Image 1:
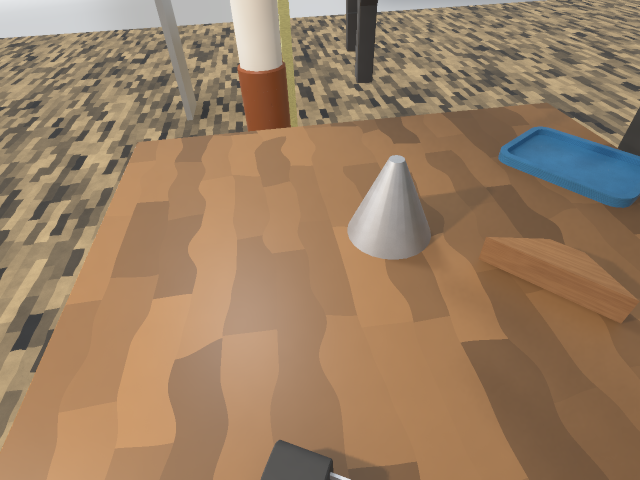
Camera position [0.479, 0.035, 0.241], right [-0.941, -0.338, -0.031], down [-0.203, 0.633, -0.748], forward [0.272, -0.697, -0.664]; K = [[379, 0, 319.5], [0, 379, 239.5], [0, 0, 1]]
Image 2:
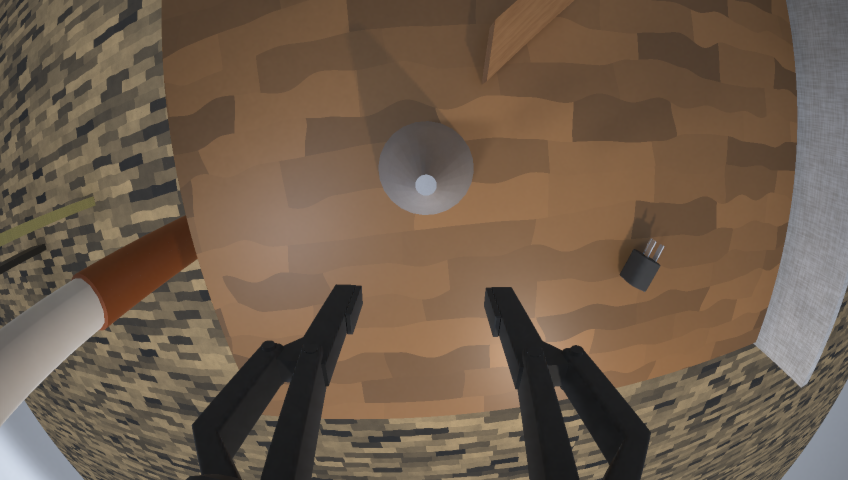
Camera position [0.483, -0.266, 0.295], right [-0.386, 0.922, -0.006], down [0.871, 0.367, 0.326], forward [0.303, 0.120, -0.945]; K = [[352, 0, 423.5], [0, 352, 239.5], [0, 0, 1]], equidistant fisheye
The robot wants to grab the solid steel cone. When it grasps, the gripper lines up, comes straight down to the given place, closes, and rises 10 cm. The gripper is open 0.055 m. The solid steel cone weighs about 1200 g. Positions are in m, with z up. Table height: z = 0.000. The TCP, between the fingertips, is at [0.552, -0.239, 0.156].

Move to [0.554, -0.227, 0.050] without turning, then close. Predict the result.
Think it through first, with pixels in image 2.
Open fingertips: [400, 234] and [475, 235]
Their height above the table: 0.050 m
Way in: clear.
Between the pads: nothing. They close 0.018 m to the side of it.
Answer: The fingers miss it, and close on air.

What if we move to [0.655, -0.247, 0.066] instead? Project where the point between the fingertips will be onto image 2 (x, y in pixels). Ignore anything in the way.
[365, 342]

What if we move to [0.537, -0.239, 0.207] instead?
[441, 334]

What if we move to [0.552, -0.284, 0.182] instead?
[311, 285]

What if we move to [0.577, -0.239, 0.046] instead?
[412, 254]

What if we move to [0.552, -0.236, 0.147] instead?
[428, 288]

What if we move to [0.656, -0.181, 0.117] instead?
[442, 412]

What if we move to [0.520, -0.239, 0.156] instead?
[453, 233]

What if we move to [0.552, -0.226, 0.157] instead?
[448, 305]
